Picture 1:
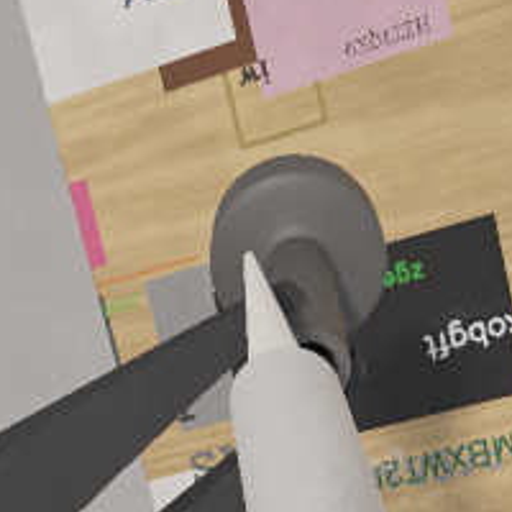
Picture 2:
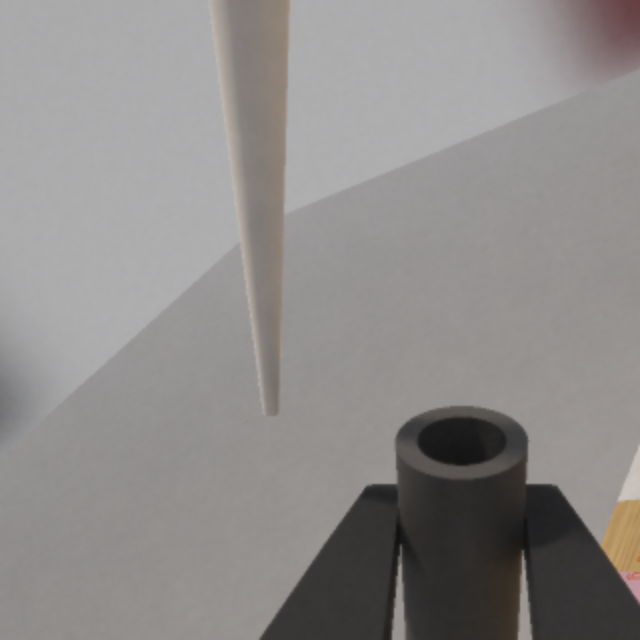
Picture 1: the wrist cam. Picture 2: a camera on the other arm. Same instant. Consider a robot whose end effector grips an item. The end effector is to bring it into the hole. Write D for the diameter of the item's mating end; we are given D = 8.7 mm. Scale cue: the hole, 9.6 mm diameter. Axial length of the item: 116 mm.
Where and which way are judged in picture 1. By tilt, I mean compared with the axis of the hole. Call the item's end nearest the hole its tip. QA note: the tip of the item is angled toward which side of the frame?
Left
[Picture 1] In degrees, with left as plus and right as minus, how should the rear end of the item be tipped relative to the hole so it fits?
+4.8°
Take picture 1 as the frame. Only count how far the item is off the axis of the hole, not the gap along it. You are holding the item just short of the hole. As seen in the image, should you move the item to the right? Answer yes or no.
Yes
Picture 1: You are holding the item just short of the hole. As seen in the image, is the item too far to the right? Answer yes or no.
No
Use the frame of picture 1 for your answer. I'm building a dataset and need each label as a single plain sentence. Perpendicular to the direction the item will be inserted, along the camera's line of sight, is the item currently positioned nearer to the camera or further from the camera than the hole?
It is positioned nearer to the camera.
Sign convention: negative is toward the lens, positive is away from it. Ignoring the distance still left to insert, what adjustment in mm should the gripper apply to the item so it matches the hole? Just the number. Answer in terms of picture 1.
19.9
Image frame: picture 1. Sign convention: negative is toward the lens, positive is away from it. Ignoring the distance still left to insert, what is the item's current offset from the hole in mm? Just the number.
-19.9
